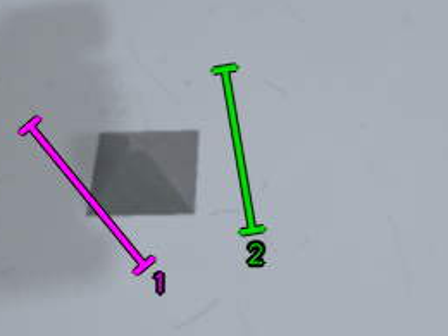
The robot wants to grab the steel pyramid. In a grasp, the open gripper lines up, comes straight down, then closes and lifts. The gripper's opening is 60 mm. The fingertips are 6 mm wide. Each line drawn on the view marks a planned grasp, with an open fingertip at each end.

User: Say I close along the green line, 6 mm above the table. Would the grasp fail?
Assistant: Yes
